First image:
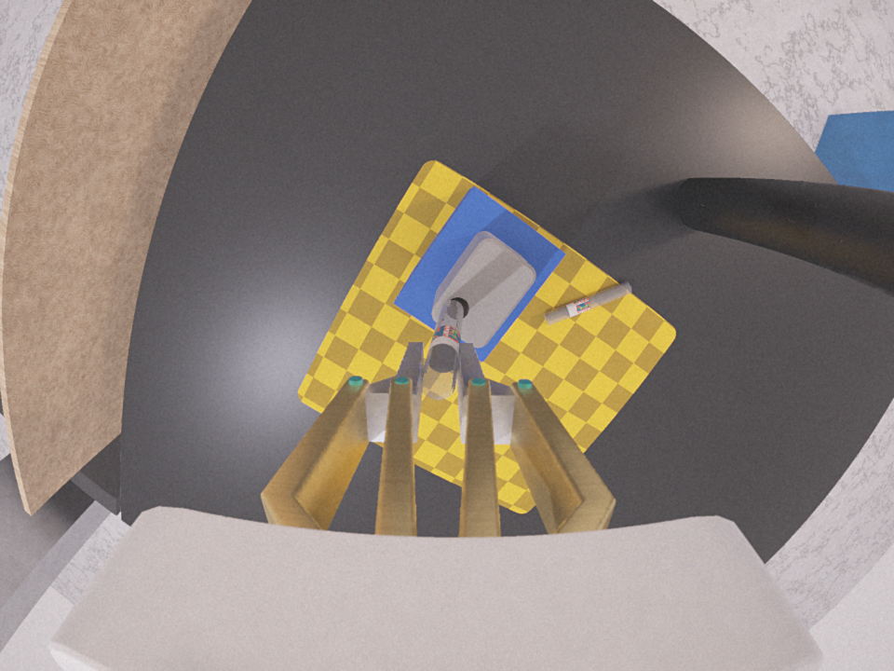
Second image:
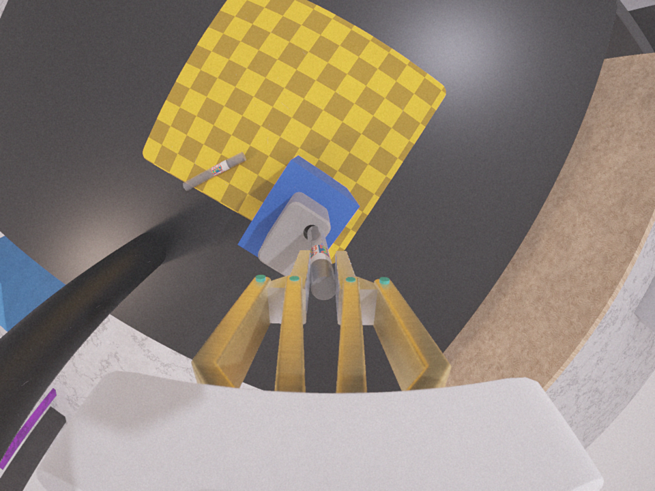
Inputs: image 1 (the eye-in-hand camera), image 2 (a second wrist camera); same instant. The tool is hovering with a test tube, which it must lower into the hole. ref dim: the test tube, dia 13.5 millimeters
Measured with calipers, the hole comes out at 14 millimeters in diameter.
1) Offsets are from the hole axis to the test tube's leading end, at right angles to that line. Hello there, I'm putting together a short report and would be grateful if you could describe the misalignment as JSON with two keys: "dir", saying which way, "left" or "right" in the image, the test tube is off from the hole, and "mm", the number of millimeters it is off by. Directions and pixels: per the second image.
{"dir": "right", "mm": 3.2}
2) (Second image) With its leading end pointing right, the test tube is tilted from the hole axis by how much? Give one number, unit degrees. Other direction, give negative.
-2
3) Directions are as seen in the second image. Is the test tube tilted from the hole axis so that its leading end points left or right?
left
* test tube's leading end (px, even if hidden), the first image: (452, 310)
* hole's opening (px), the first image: (457, 308)
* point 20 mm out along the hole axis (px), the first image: (457, 318)
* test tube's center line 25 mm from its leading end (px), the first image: (449, 323)
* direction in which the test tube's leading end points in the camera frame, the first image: [0.07, -0.33, 0.94]
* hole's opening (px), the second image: (311, 232)
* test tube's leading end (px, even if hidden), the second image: (315, 233)
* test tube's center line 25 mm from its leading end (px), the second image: (317, 242)
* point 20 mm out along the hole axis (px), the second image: (311, 240)
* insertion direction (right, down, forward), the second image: [-0.04, -0.33, 0.94]
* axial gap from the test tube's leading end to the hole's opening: 2.8 mm
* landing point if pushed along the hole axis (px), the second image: (315, 232)
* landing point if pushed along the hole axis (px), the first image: (452, 309)
